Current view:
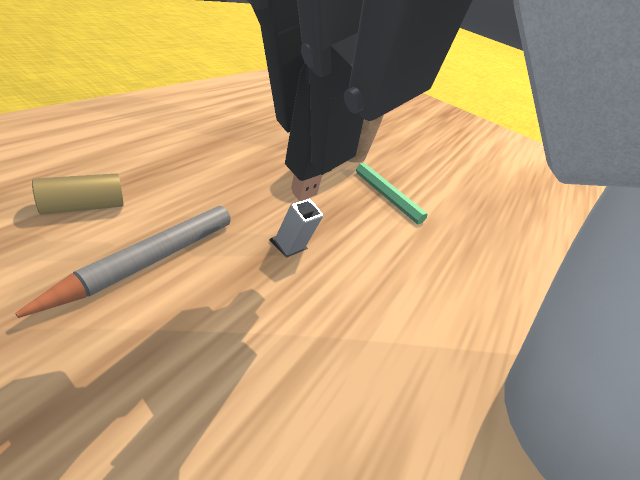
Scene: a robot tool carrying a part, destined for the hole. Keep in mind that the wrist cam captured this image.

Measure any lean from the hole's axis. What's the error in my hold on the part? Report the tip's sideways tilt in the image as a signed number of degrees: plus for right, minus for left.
9°

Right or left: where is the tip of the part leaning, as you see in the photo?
right

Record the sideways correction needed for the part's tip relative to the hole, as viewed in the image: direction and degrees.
Left, 9°

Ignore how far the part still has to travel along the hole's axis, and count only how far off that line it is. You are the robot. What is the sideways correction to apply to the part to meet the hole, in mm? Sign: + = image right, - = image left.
+5 mm

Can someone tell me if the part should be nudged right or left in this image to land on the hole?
It should be nudged right.

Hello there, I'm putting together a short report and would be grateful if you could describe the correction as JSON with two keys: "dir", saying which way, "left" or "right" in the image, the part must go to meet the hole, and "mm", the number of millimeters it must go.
{"dir": "right", "mm": 5}

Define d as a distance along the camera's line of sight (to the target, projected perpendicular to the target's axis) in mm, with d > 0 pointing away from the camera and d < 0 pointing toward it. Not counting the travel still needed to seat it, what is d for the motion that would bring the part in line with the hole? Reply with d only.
7
